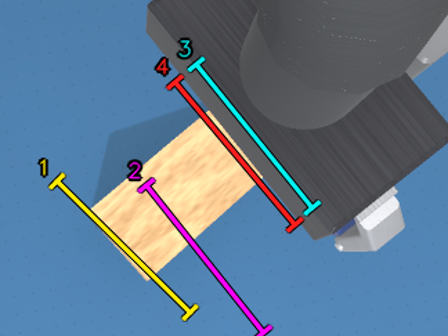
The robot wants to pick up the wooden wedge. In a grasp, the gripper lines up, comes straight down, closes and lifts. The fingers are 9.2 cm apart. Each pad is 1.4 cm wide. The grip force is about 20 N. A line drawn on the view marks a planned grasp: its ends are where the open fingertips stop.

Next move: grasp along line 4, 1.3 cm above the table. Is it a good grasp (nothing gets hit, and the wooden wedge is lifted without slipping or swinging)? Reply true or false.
false
